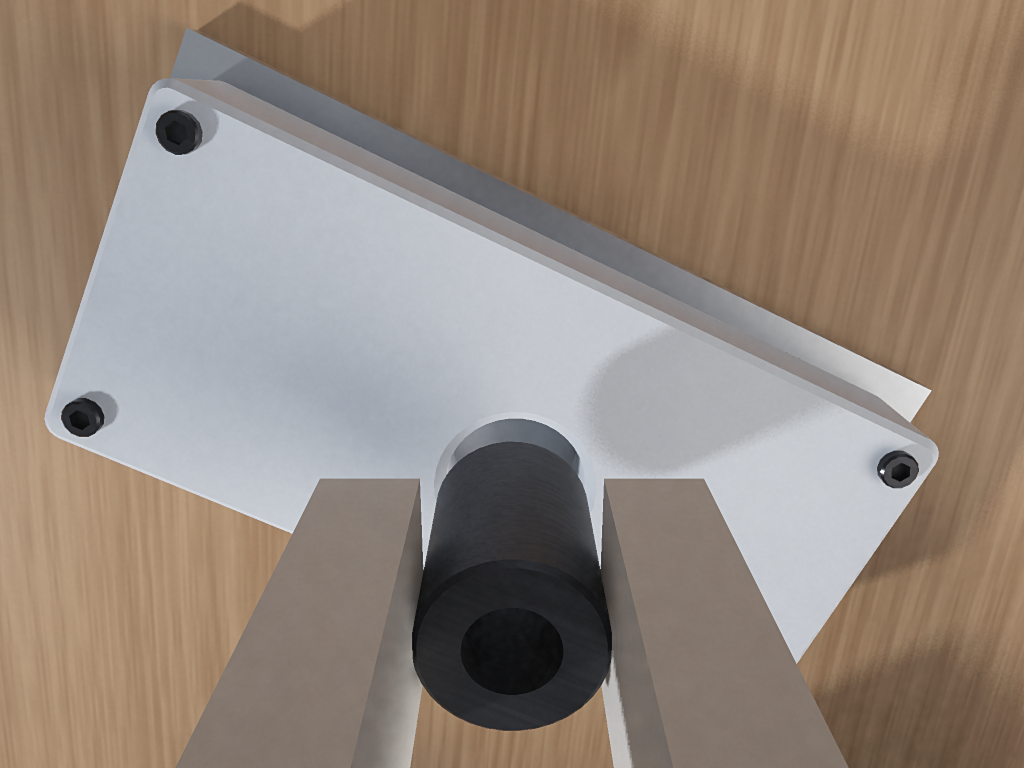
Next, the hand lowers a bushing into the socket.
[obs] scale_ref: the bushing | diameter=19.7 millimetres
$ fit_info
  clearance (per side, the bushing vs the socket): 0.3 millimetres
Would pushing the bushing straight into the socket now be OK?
Not yet. Shift the bushing 2 mm further from the camera. Then guide it straight in.
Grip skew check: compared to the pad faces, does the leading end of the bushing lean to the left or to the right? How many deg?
0°
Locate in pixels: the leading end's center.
[512, 512]
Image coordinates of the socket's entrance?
[515, 488]
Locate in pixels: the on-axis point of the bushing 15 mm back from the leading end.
[512, 574]
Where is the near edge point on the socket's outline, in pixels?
[515, 422]
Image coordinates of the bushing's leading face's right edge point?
[588, 511]
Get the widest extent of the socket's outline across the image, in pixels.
141
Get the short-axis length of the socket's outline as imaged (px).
127
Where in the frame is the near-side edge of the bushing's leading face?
[511, 441]
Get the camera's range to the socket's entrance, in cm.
12.3 cm
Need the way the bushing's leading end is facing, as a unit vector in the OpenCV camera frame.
[0.00, -0.32, 0.95]
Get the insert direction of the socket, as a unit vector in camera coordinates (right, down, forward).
[0.00, -0.32, 0.95]
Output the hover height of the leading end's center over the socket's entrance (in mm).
12
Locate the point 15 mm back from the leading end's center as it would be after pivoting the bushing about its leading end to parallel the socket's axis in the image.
[512, 574]
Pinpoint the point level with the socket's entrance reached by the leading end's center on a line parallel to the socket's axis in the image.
[512, 472]
